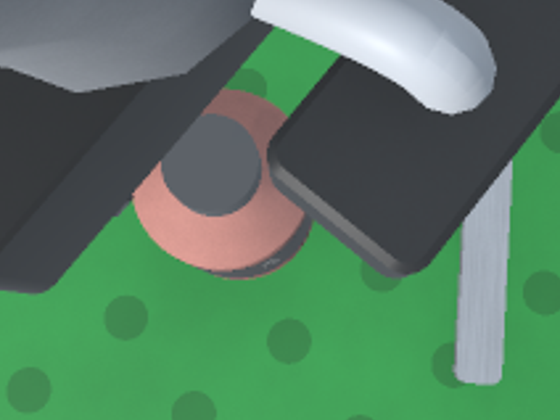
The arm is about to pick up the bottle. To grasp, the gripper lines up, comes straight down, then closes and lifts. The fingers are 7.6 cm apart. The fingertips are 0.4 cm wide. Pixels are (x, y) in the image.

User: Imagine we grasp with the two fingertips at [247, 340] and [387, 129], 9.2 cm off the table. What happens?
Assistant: The fingers miss it, and close on air.
